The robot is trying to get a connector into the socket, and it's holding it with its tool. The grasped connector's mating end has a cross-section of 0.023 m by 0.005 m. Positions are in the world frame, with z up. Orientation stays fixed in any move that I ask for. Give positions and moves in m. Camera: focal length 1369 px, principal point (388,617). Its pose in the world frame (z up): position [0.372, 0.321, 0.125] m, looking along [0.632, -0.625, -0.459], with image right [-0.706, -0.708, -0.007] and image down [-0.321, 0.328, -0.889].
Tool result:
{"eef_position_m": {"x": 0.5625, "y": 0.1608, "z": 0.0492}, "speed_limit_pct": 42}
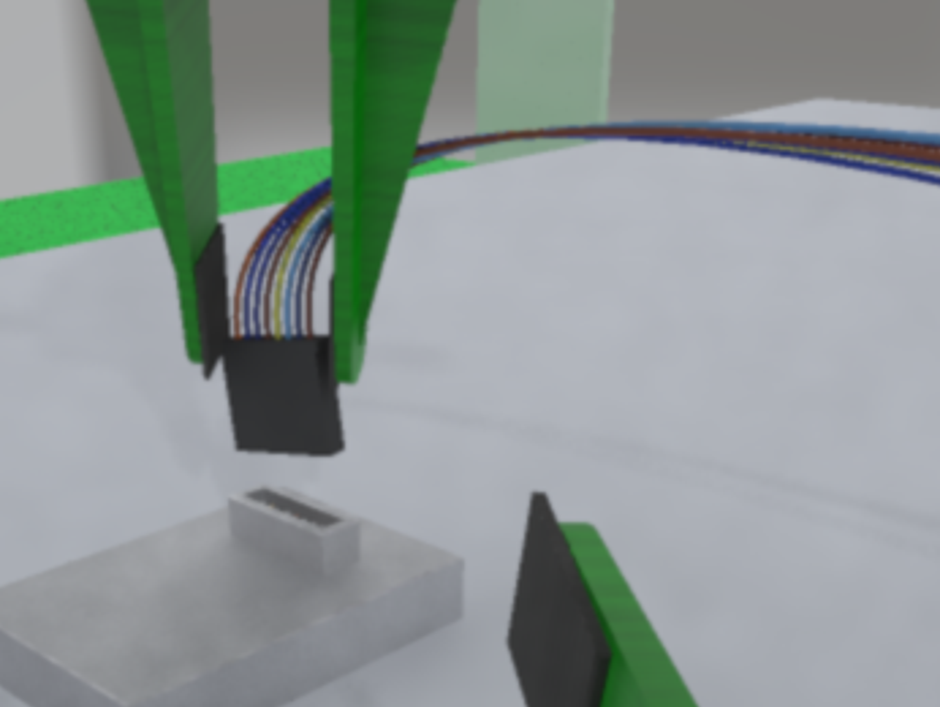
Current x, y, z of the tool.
{"x": 0.5625, "y": 0.1608, "z": 0.0492}
